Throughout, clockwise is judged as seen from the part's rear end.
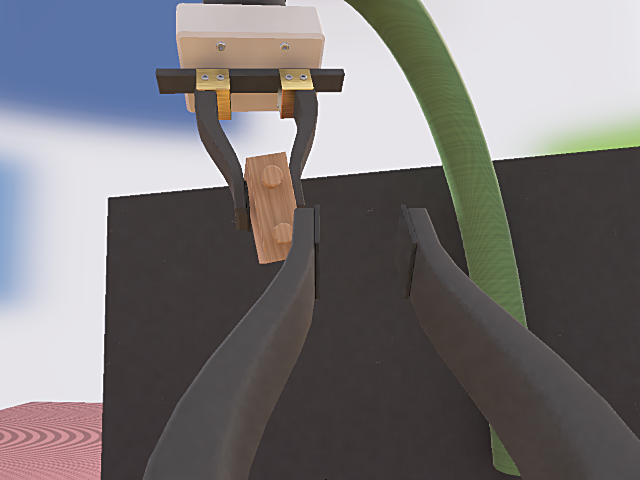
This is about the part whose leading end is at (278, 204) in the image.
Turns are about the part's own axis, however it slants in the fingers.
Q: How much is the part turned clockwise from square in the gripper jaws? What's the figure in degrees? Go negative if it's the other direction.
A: 7
